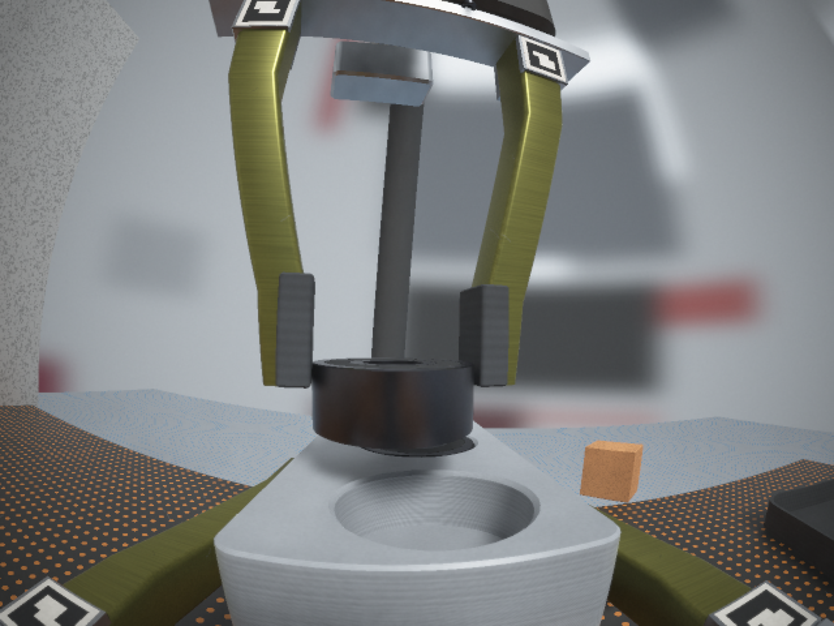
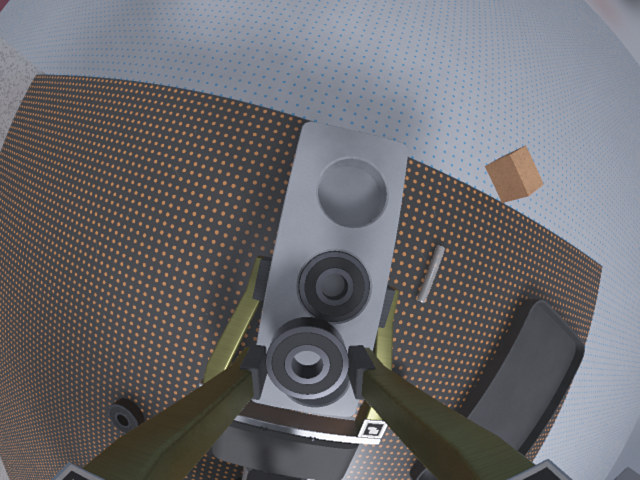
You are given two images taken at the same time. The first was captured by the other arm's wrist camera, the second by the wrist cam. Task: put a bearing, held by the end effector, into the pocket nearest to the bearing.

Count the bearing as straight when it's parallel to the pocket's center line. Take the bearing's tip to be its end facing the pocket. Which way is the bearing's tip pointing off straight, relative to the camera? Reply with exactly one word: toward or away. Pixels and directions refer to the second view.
toward
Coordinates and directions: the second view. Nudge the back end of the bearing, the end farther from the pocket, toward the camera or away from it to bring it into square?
Toward the camera
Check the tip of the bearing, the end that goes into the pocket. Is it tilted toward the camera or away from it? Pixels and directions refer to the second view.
Toward the camera
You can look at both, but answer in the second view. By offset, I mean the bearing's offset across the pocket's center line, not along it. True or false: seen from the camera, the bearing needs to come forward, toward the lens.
False
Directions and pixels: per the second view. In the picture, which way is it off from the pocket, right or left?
left
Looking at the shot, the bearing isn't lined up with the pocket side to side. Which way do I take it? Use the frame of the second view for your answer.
Right
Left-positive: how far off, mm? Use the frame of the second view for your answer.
3.7 mm
